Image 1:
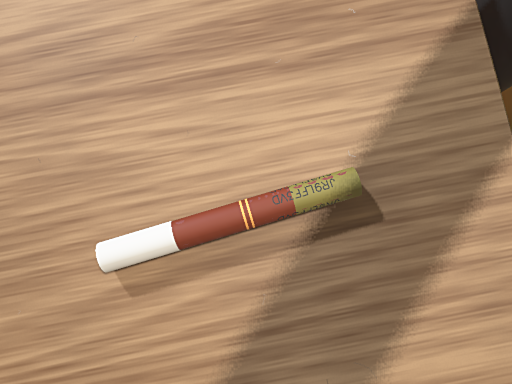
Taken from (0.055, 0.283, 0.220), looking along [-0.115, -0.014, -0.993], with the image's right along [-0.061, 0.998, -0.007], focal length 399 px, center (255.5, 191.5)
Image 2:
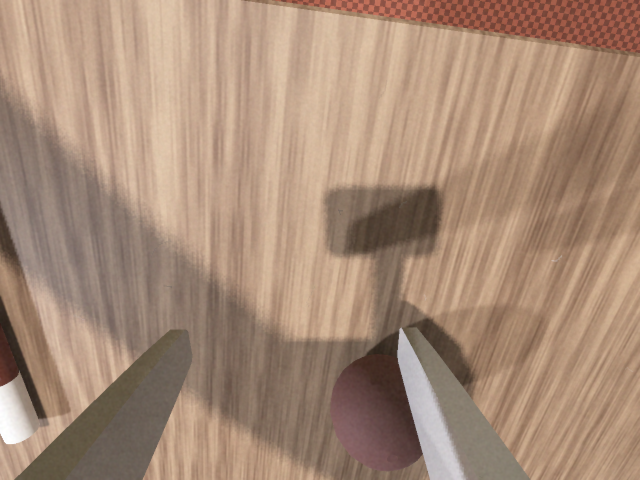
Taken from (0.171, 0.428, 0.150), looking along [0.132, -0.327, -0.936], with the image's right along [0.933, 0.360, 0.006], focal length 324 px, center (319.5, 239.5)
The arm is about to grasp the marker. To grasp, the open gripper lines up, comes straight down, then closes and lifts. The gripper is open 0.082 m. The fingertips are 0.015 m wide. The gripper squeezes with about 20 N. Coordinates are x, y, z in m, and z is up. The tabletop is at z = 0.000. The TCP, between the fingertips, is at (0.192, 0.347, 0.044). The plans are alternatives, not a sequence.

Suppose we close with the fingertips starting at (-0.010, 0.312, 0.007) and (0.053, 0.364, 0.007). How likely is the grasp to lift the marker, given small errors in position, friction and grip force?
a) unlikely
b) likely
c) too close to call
c

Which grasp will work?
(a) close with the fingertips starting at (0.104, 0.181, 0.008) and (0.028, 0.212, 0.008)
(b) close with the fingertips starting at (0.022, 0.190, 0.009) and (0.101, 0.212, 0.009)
(b)

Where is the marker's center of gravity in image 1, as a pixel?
(230, 219)

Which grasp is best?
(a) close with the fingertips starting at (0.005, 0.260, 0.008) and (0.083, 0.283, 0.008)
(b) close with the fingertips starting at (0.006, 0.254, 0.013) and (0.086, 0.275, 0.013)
(a)

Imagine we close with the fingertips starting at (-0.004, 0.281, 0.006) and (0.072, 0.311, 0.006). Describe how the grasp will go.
It's held firmly, and lifts cleanly.

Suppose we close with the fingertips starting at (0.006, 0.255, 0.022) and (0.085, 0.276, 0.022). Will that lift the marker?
No

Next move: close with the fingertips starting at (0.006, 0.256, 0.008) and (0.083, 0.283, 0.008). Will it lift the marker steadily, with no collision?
Yes.

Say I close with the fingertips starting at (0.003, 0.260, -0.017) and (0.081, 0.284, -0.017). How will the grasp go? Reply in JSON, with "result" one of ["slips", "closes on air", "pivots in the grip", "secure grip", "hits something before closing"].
{"result": "hits something before closing"}

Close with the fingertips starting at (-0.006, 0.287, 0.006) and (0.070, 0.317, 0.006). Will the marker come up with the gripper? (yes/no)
yes

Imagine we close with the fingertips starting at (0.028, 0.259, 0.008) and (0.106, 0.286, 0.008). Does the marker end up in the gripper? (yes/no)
yes
